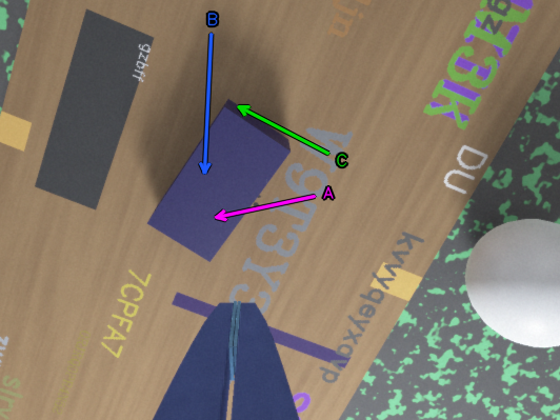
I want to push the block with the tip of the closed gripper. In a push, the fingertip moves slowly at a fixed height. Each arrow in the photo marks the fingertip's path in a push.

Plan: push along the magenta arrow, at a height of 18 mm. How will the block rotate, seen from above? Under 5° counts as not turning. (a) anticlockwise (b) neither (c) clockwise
c

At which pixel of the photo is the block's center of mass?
(219, 180)

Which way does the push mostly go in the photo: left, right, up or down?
left
